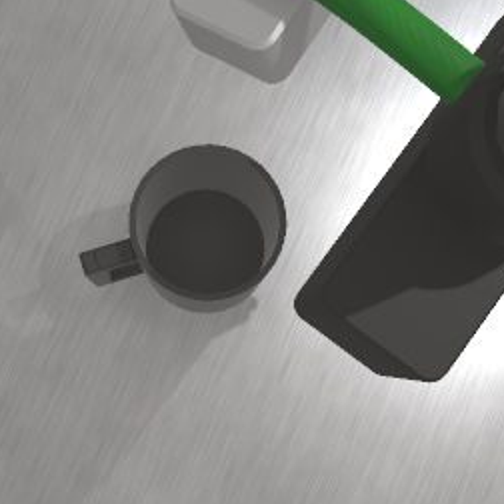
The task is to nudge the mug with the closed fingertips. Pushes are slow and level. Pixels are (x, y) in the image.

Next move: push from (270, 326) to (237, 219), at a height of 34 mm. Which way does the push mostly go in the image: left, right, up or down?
up

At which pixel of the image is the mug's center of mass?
(195, 241)

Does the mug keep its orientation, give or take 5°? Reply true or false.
false
